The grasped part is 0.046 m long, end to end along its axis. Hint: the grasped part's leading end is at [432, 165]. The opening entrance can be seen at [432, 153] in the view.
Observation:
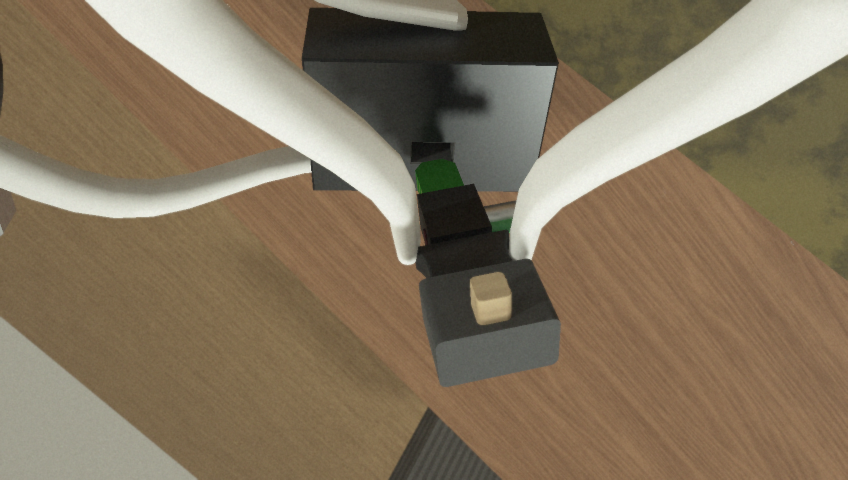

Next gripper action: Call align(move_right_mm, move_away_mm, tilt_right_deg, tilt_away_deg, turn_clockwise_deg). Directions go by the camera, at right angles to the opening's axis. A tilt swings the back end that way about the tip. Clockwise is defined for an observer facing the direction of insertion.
align(0.2, -1.5, -9, 4, 7)

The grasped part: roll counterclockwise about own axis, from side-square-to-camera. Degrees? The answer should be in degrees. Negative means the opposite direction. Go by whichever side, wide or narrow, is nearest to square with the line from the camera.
-11.5

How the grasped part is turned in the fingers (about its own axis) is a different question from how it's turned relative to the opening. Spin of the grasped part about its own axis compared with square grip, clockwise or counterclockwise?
Counterclockwise

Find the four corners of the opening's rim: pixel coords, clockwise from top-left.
[411, 142], [454, 143], [452, 163], [411, 162]

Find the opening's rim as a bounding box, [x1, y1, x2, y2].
[411, 142, 454, 163]

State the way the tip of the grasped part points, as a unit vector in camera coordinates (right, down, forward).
[-0.19, -0.64, 0.75]

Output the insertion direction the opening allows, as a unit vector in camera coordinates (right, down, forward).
[-0.04, -0.70, 0.71]

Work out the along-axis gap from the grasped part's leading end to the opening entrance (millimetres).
1.8

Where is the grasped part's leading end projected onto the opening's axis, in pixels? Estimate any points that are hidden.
[432, 159]

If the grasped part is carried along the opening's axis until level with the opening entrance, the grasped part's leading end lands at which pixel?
[431, 159]

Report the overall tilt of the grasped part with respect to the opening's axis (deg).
9.3
